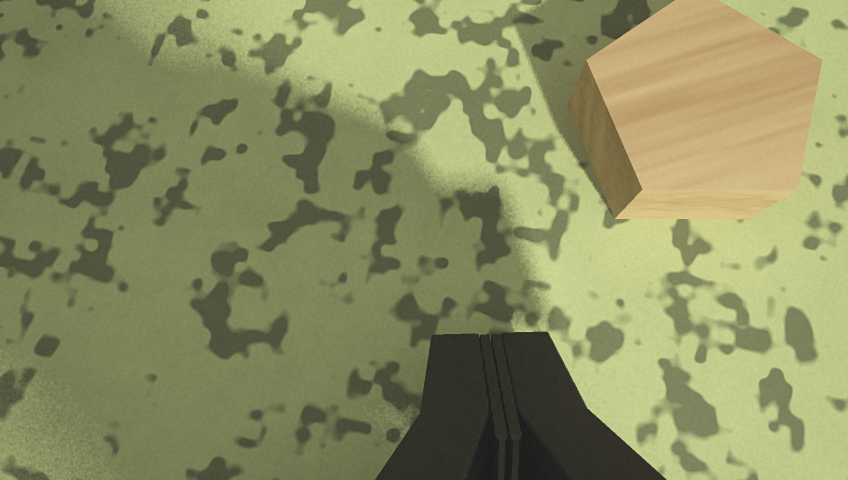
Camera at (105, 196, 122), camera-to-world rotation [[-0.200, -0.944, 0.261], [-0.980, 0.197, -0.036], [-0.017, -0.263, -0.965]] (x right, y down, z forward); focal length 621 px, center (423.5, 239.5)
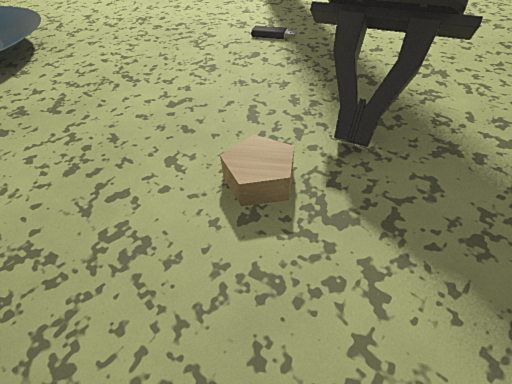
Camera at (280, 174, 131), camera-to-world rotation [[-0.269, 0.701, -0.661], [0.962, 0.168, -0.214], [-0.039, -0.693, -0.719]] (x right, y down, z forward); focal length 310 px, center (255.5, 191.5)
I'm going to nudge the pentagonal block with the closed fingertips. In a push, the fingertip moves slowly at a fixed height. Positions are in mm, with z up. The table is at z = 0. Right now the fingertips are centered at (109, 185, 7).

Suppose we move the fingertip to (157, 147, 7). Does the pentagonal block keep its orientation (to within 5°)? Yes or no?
No

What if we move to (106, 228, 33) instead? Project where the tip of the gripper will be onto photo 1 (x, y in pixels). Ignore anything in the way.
(205, 451)
